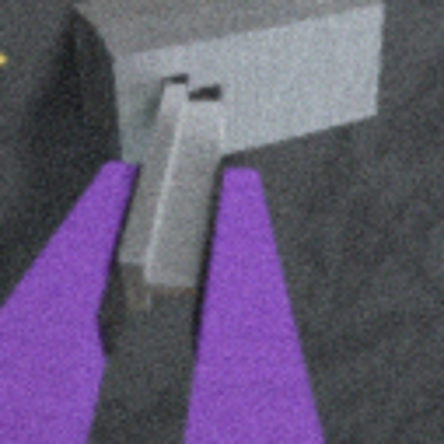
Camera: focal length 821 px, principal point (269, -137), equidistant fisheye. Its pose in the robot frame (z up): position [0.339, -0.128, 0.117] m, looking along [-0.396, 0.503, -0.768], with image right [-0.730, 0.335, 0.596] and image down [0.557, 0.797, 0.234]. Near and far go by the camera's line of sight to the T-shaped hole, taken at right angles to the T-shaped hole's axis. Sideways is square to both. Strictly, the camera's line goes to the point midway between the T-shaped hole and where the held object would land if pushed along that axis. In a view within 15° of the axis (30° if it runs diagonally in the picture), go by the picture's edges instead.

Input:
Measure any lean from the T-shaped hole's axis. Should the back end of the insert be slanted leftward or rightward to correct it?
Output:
It should be slanted rightward.

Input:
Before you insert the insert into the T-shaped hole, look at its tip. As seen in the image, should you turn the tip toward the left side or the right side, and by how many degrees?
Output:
The left side, 24 degrees

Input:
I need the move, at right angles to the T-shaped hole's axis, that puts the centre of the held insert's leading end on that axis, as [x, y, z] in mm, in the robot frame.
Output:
[0.1, 0.0, 0.0]

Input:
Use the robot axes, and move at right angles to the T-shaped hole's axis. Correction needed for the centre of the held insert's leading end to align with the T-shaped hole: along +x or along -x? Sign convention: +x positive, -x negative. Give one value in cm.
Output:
+0.01

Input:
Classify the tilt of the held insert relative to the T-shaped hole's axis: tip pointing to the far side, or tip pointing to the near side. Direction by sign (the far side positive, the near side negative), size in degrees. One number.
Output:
+12

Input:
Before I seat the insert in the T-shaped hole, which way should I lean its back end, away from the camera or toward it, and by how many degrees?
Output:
Away from the camera, by 12 degrees.

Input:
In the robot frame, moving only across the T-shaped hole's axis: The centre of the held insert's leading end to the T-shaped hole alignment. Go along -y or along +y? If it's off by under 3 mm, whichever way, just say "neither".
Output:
neither

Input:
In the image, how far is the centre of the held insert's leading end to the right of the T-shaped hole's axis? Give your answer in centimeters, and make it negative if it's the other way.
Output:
+0.01

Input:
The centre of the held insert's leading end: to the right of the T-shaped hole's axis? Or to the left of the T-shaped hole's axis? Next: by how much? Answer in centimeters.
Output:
right, 0.01 cm

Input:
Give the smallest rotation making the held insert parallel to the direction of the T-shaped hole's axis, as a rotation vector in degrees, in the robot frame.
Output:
[-11, -24, 0]
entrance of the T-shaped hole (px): (192, 100)
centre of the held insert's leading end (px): (196, 107)
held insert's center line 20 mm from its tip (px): (180, 186)
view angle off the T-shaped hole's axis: 37°
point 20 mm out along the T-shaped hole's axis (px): (240, 172)
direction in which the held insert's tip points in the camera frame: [0.04, -0.29, 0.96]
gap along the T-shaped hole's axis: 0.20 cm
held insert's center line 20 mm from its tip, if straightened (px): (246, 180)
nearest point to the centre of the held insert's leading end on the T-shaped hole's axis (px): (196, 107)
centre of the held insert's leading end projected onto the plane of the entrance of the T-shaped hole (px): (192, 100)
